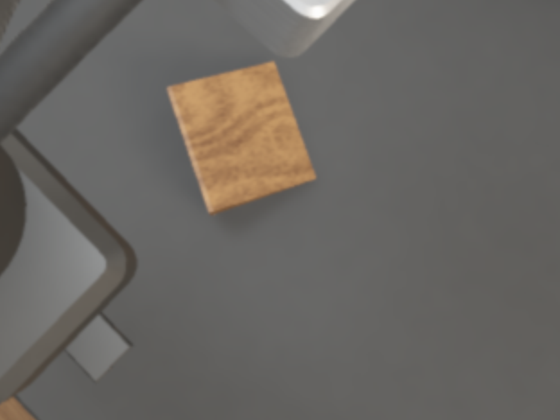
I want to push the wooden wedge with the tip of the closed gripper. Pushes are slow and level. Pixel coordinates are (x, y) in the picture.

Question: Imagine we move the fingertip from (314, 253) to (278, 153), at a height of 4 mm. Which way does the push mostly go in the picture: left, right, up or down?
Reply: up

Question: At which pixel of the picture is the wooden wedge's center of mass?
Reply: (228, 140)

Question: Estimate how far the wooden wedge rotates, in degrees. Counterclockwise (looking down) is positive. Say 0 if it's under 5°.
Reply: 26
